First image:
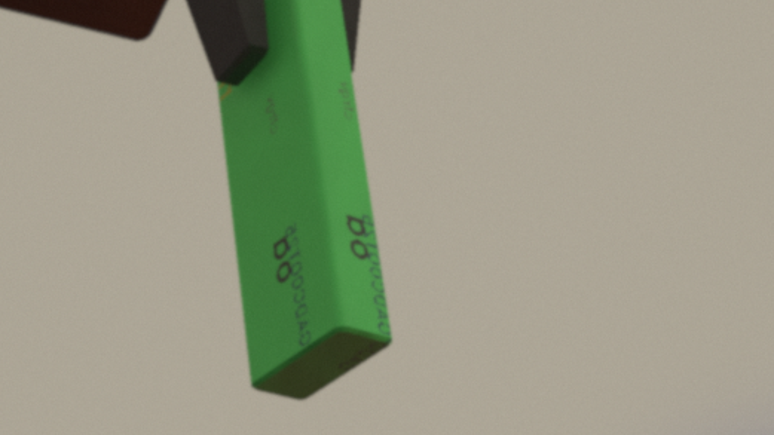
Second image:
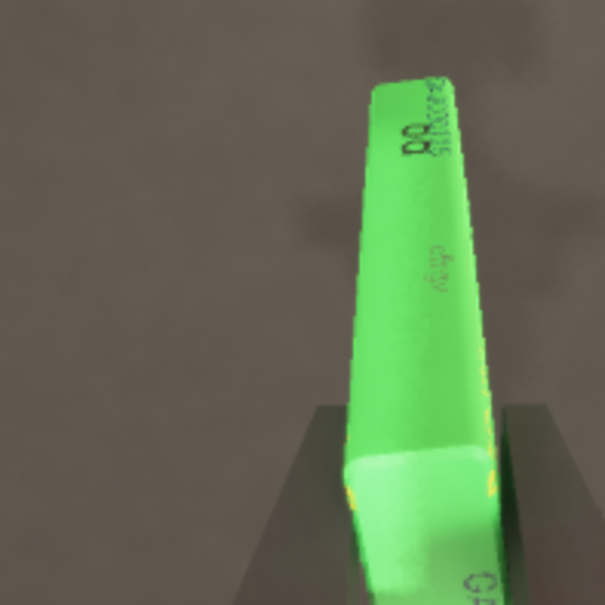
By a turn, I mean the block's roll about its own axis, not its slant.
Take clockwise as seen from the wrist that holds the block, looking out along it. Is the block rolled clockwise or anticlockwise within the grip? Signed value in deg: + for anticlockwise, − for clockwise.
8
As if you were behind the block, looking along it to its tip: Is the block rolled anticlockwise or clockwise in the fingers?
Anticlockwise
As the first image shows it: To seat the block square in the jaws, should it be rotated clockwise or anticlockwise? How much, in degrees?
Anticlockwise, 8 deg
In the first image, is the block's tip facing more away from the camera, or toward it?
Toward
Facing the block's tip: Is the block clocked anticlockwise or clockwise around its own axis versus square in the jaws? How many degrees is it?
Clockwise, 8 deg
